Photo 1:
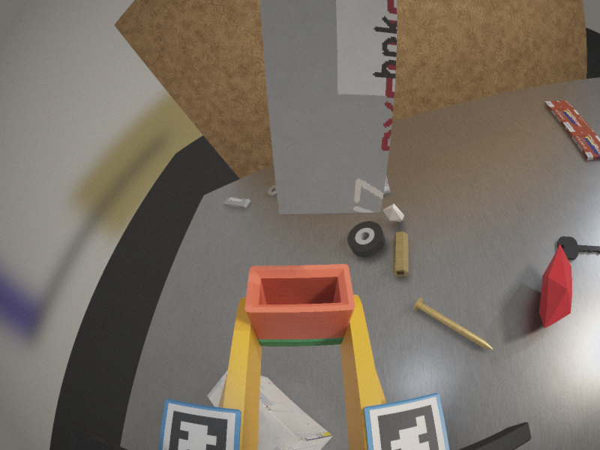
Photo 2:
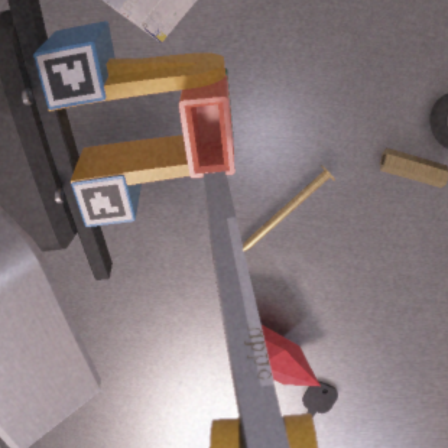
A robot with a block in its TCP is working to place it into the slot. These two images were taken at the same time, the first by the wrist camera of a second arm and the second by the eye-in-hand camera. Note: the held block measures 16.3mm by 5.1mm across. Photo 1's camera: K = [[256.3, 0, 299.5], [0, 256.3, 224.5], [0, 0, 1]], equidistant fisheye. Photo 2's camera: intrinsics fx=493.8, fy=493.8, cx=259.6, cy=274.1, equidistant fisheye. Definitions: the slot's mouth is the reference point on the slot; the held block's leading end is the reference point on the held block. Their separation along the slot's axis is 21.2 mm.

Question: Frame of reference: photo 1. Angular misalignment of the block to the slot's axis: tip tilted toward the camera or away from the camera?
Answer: Toward
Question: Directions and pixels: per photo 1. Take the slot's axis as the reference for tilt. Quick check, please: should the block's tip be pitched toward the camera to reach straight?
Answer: No
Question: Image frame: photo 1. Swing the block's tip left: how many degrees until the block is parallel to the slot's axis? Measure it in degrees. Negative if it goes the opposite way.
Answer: 2
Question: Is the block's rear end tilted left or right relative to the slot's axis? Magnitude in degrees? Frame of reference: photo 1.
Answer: Left, 2°
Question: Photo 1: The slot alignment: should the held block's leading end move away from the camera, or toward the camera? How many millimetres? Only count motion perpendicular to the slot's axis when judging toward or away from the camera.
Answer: Toward, 2.4 mm
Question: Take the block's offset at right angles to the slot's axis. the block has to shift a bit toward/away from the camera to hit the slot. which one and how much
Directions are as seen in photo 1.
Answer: toward, 2.4 mm
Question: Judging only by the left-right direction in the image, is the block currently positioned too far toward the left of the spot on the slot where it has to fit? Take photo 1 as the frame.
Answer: No
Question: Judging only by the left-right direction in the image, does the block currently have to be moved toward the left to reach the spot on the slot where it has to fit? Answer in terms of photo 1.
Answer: Yes
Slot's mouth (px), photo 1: (299, 287)
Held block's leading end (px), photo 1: (329, 207)
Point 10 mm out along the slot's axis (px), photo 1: (298, 259)
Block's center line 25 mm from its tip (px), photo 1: (329, 49)
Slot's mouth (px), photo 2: (207, 139)
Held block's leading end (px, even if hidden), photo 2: (216, 200)
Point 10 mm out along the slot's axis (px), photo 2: (206, 158)
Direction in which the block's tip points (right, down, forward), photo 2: [-0.17, -0.66, 0.73]
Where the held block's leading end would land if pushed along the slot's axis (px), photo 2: (217, 155)
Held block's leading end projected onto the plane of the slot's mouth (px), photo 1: (322, 279)
